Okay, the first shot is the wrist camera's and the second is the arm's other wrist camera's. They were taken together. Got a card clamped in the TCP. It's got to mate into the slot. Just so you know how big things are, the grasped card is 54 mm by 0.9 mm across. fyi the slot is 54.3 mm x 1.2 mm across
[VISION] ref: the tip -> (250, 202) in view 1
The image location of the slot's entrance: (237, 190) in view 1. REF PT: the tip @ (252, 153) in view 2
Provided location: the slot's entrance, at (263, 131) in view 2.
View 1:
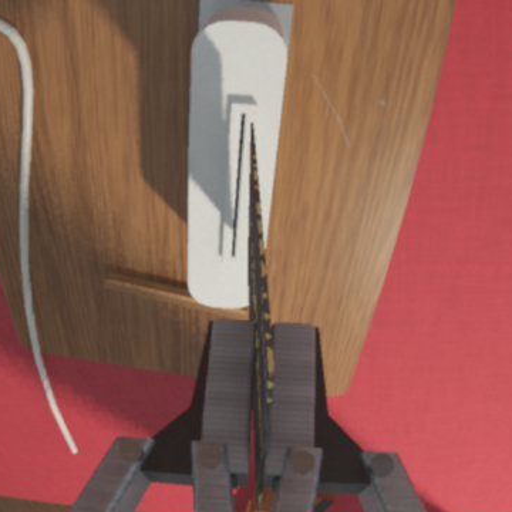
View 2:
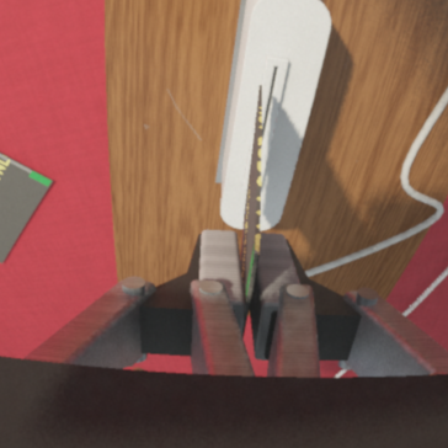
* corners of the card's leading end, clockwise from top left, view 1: (250, 126), (253, 126), (249, 265), (247, 265)
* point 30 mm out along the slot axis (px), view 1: (231, 239)
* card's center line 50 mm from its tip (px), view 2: (247, 240)
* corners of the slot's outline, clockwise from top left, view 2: (274, 69), (277, 70), (254, 183), (251, 183)
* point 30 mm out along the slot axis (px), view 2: (268, 176)
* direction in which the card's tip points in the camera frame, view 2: [0.13, -0.67, 0.73]
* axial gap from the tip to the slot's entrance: 12.8 mm
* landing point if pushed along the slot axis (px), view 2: (251, 135)
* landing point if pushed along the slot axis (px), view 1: (251, 183)
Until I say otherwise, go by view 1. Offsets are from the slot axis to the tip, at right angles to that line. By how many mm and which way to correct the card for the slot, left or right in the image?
4.3 mm left
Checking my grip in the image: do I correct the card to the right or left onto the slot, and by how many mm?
Left, 4.3 mm
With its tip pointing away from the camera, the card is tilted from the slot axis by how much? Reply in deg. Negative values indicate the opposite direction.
-4
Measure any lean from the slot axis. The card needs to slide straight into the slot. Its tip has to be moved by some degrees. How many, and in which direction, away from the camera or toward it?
4 degrees, away from the camera.
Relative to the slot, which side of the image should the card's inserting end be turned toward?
Right
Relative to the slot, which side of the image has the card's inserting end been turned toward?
Left
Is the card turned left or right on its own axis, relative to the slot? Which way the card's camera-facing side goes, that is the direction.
left
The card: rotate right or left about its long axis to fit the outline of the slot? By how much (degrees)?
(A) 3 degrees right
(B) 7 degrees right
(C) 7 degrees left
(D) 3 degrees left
A
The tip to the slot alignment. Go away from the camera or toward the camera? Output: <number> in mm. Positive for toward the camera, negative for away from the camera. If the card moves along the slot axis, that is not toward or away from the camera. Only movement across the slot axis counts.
-3.0
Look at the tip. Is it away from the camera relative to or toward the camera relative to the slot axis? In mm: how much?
toward, 3.0 mm
